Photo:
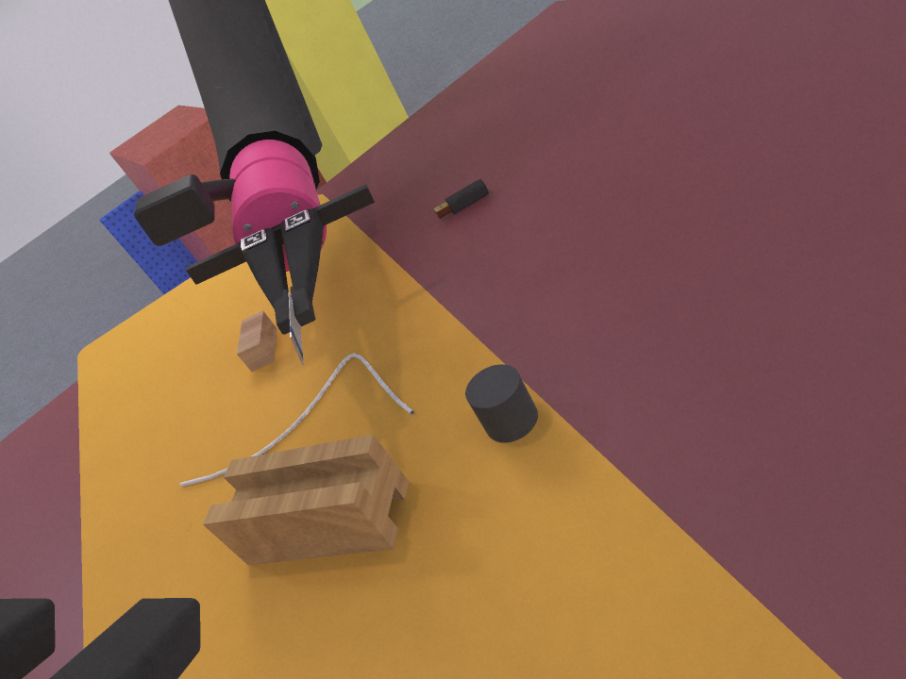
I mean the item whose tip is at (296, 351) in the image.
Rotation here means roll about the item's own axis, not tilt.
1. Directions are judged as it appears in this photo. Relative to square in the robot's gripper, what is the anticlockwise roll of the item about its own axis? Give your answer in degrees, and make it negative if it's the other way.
-8

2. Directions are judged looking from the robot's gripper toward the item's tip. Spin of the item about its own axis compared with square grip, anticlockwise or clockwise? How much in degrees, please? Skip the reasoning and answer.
8° anticlockwise

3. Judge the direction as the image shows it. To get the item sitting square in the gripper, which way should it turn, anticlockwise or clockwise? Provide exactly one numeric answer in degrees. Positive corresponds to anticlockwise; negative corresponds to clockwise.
+8

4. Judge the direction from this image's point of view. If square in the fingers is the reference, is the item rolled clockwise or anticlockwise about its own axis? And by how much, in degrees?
8° clockwise
